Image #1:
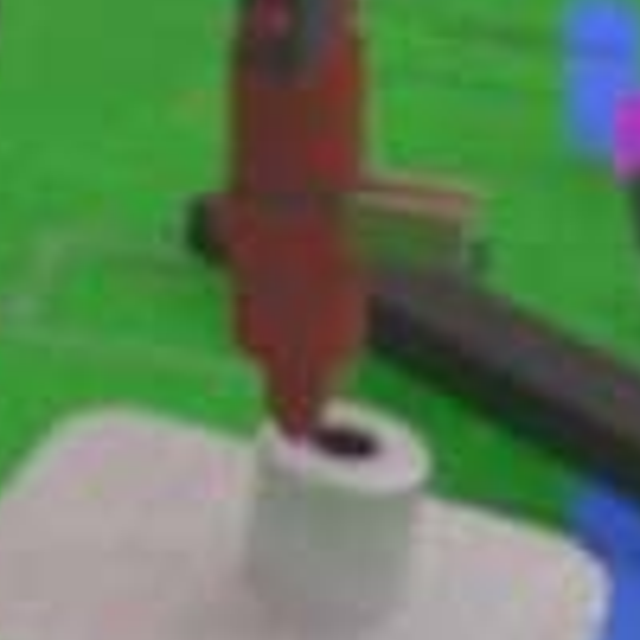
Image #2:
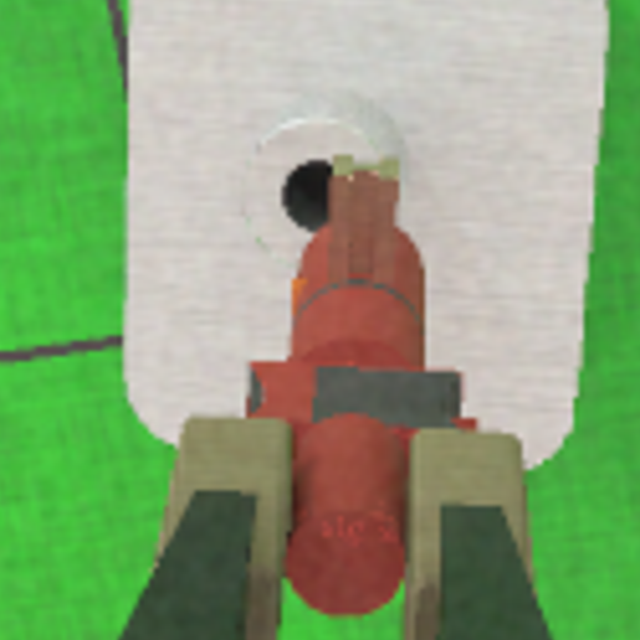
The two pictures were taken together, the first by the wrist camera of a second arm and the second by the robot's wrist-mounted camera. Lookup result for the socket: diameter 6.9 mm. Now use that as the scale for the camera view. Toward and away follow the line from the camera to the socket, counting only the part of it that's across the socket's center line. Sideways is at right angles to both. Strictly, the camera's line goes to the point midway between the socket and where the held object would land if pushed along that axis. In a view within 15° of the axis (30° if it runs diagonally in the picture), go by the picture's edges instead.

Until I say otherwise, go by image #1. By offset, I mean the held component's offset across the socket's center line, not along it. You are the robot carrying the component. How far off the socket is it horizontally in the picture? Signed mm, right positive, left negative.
-4.6 mm
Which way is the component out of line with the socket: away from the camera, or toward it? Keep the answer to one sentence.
It is out of line toward the camera.
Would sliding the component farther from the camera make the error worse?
No
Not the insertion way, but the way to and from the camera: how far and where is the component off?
4.2 mm too close to the camera
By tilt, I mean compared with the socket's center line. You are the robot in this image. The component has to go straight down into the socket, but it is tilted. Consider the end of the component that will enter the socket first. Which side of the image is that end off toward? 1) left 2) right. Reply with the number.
2
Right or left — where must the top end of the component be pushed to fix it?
It must be pushed to the right.
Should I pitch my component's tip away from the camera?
No.
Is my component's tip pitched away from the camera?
Yes.
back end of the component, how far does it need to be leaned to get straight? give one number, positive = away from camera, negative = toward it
+3°
